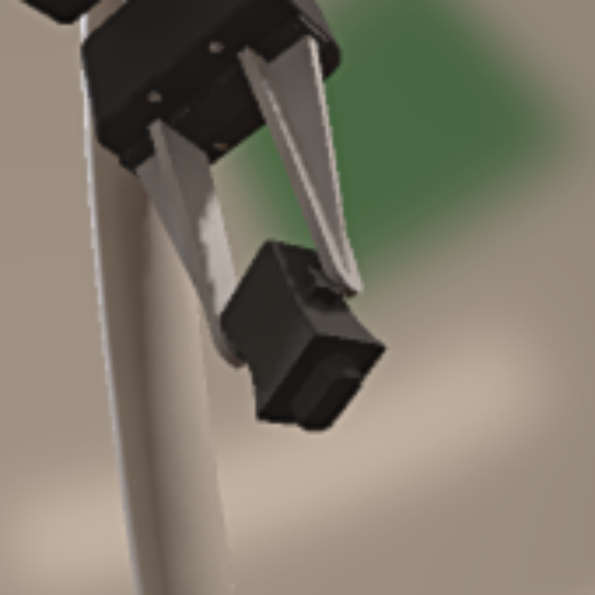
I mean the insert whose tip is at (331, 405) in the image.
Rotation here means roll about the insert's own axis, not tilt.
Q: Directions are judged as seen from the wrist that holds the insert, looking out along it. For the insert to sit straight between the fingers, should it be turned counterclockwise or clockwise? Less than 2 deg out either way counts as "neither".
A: Counterclockwise
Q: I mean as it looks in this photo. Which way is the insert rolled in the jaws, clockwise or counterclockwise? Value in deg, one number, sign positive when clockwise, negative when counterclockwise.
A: -21
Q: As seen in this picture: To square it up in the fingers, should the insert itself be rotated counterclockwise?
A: No
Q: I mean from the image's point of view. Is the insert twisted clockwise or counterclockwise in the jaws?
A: Counterclockwise
